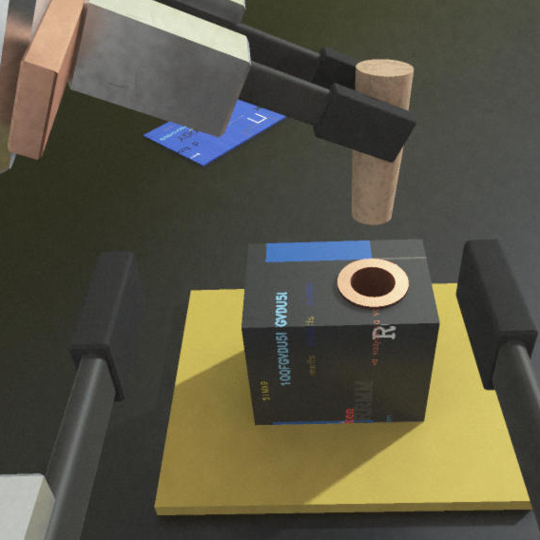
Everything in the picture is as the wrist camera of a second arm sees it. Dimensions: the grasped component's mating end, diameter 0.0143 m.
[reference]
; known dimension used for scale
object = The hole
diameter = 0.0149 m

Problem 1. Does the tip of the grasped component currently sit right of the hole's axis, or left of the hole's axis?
Left

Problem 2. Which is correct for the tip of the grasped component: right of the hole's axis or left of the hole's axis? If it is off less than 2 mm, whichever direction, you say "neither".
neither

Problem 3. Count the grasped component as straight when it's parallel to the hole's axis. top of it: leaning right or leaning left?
right

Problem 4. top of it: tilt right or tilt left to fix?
left

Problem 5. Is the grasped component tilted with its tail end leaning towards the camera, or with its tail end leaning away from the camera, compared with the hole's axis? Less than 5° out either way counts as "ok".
Away

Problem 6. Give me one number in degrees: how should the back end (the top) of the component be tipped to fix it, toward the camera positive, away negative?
+9°
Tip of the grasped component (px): [371, 215]
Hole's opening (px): [372, 281]
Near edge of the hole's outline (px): [372, 297]
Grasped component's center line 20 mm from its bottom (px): [377, 152]
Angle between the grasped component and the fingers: 68°
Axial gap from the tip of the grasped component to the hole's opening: 28 mm
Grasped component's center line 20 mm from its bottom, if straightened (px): [374, 157]
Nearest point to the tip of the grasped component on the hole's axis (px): [376, 214]
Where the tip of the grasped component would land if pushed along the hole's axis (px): [368, 282]
